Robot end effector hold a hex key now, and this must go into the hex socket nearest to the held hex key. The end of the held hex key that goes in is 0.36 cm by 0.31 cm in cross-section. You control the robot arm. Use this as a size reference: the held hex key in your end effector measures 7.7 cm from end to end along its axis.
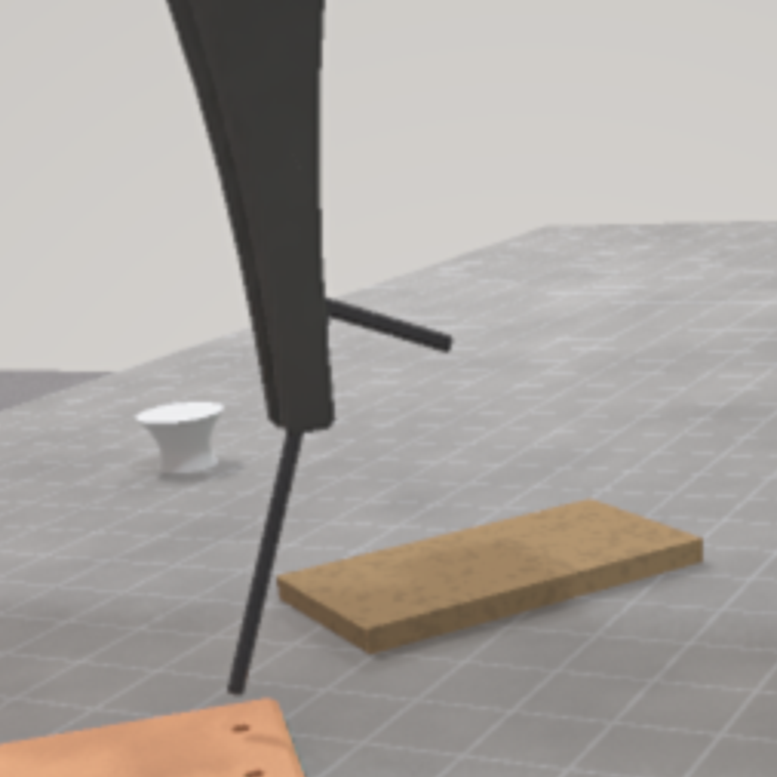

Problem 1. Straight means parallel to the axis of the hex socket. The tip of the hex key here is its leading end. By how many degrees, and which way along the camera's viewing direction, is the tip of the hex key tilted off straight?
12.0° toward the camera

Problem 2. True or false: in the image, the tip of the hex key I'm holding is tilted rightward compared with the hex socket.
False

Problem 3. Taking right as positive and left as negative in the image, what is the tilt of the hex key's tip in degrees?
-21.6°

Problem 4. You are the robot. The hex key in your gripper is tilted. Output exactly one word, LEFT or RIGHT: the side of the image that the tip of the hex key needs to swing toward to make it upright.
RIGHT
